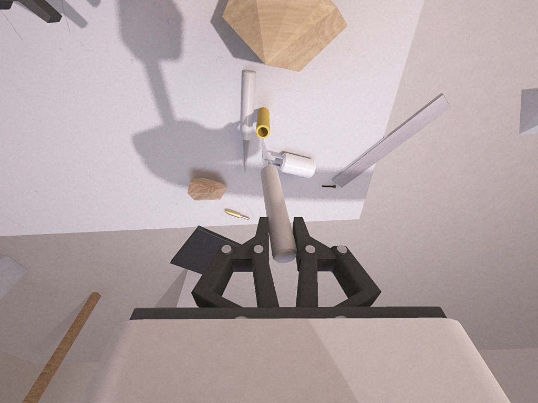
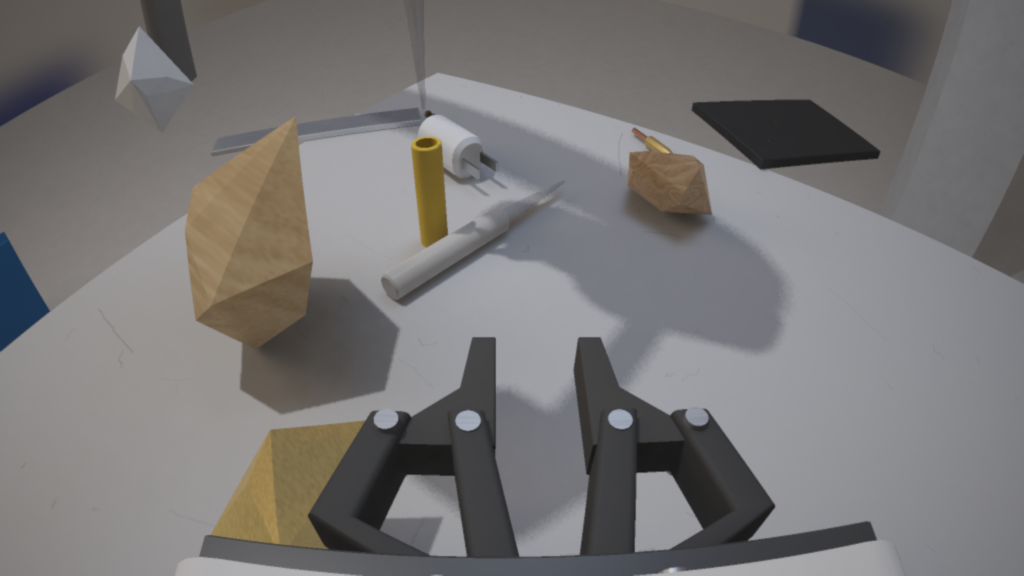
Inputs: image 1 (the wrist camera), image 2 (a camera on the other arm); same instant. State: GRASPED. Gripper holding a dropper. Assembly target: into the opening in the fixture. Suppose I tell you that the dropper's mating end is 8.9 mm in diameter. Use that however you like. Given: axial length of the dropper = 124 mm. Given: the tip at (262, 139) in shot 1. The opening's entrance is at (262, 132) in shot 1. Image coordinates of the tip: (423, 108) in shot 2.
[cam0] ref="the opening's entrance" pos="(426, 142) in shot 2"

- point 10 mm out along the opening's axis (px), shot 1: (262, 136)
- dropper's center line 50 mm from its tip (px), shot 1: (268, 171)
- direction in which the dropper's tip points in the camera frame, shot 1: [-0.12, -0.69, 0.71]
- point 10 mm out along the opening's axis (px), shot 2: (424, 123)
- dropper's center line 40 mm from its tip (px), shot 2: (415, 19)
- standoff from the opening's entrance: 17.2 mm
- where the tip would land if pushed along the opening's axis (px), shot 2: (426, 143)
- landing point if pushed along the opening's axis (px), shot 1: (262, 131)
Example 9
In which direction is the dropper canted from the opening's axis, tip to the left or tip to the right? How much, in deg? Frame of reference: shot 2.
right, 1.4 degrees
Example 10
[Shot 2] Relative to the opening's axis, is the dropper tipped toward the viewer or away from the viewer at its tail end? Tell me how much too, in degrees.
away, 7.1 degrees
